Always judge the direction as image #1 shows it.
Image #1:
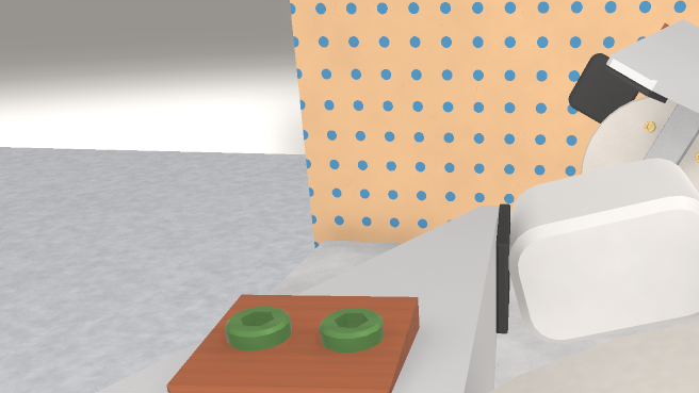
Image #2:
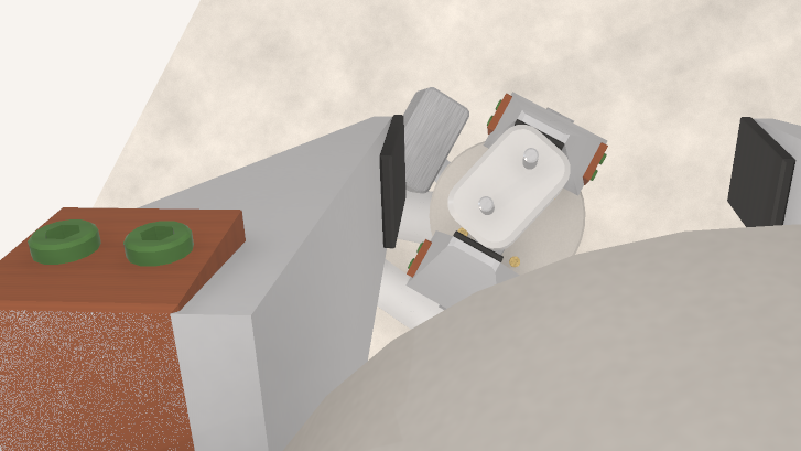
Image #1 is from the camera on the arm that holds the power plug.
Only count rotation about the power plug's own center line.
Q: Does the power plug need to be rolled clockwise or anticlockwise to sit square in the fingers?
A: Clockwise
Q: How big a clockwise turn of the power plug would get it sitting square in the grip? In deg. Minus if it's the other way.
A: 14.2
